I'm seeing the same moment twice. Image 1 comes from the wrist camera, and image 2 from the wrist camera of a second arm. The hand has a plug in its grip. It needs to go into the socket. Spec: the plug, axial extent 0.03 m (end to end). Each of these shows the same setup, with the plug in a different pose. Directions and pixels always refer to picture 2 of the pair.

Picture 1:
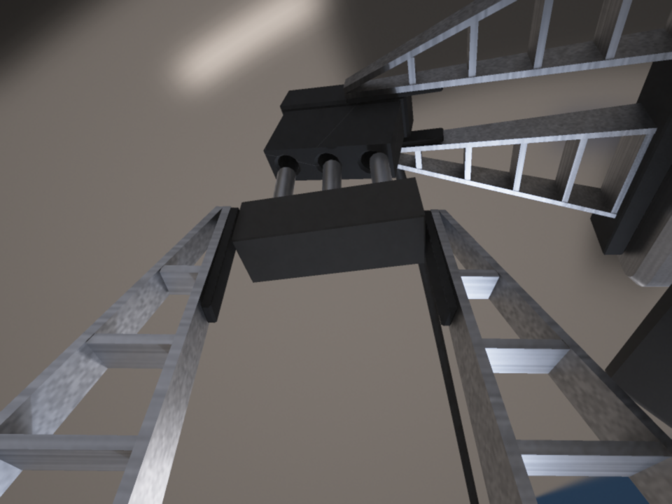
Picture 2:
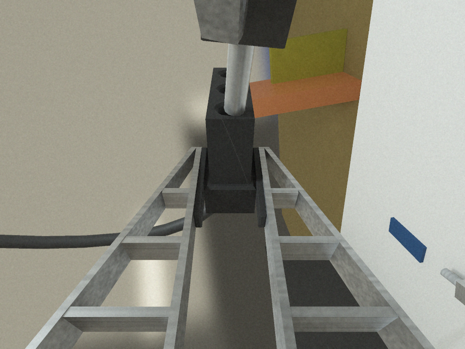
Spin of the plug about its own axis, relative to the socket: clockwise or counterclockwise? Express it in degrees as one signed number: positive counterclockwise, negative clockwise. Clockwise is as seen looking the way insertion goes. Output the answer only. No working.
-3
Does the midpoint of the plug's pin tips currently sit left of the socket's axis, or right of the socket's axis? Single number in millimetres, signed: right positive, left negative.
2
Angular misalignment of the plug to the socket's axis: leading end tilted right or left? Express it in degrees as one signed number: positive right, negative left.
-4
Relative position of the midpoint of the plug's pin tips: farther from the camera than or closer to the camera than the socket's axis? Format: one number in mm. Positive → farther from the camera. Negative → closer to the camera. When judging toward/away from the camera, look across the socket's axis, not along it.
-2
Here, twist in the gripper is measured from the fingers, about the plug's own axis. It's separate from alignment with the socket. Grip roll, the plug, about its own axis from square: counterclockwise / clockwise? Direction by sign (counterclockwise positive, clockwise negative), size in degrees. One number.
11
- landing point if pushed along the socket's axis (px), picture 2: (236, 92)
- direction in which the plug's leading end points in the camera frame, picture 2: [-0.07, 0.58, 0.81]

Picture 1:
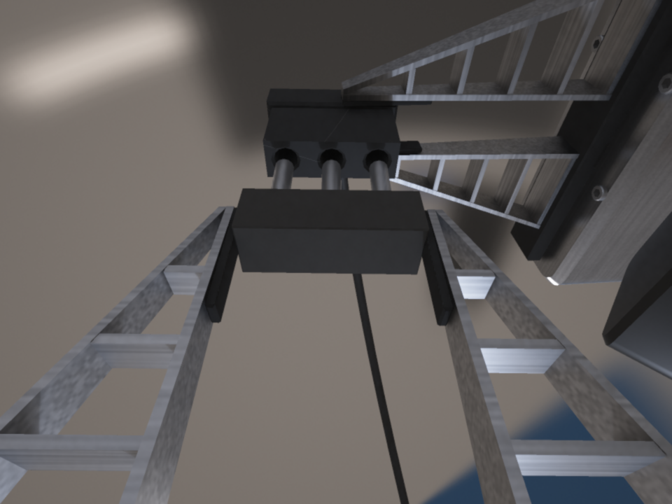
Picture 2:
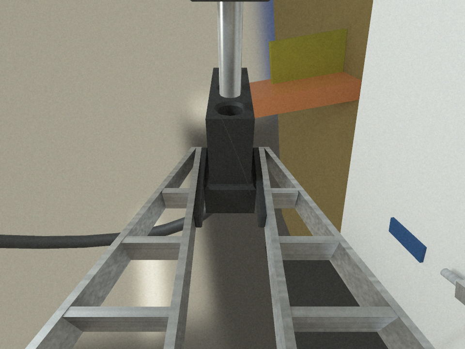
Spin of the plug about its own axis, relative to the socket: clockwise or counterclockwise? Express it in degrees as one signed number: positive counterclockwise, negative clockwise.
0
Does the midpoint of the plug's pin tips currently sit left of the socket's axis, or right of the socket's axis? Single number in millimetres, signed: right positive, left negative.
0
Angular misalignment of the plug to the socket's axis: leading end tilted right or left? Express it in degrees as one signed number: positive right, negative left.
0
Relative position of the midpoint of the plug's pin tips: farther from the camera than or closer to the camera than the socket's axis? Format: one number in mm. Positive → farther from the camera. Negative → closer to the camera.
0
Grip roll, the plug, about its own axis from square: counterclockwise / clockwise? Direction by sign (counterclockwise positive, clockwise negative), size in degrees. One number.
0
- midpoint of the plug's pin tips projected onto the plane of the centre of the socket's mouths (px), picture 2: (230, 88)
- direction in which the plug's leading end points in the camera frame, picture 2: [0.00, 0.77, 0.64]

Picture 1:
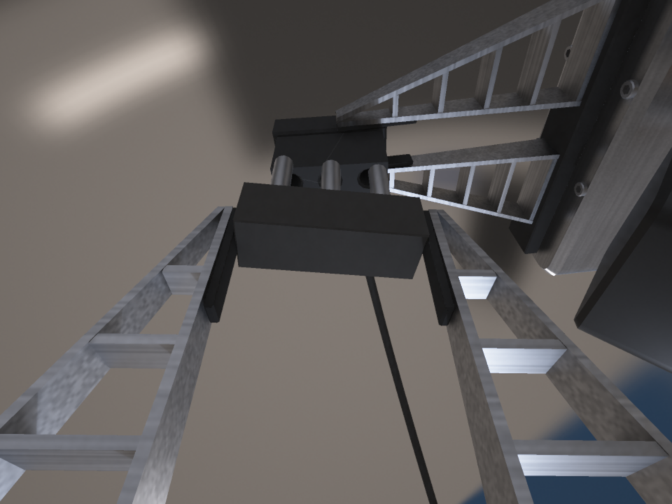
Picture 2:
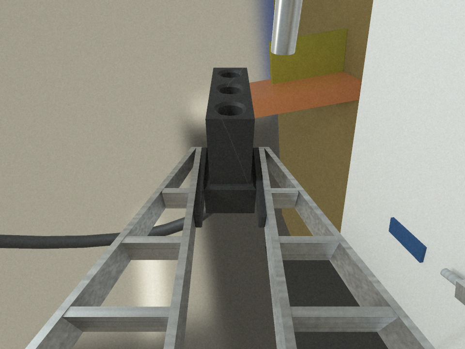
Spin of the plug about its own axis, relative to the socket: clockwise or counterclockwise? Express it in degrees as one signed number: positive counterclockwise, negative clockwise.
-10
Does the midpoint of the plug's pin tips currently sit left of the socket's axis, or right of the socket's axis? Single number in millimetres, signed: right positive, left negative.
13
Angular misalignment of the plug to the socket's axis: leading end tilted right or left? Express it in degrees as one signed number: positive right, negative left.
0
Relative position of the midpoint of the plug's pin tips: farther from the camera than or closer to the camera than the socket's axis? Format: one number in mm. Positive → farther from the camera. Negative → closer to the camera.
0
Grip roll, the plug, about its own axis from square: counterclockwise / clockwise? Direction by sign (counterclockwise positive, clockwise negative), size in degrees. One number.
-5
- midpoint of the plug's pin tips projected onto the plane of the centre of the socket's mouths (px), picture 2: (277, 90)
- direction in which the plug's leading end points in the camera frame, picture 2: [0.00, 0.77, 0.64]

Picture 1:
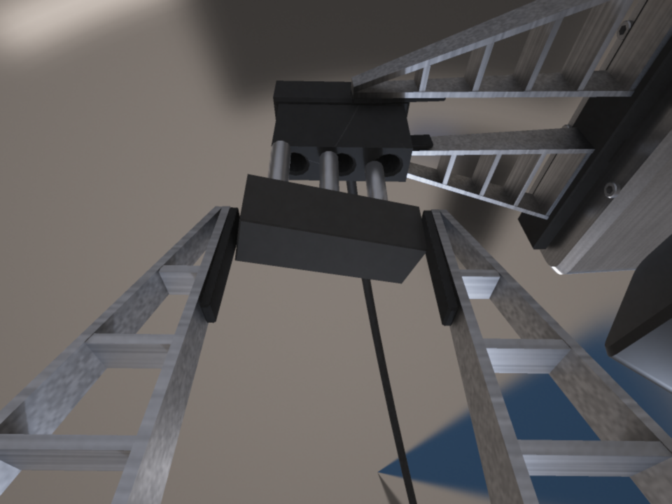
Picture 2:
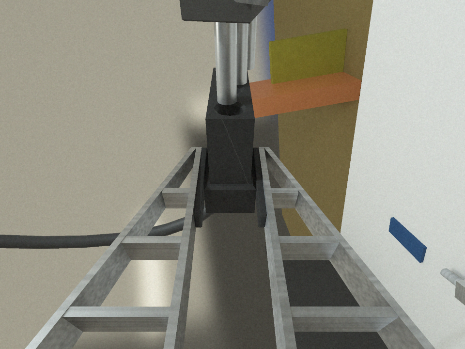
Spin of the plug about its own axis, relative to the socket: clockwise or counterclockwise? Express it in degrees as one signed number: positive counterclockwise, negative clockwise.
-15
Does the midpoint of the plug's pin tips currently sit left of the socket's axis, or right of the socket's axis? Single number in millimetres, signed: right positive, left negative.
2
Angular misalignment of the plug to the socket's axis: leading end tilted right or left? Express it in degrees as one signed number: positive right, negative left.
1
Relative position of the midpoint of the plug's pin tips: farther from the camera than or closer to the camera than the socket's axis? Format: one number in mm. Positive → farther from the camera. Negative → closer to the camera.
3
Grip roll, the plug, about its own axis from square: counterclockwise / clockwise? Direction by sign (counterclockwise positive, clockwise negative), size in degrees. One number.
-15
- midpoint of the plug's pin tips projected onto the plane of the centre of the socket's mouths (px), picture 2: (238, 83)
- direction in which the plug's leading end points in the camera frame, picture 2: [0.01, 0.75, 0.66]
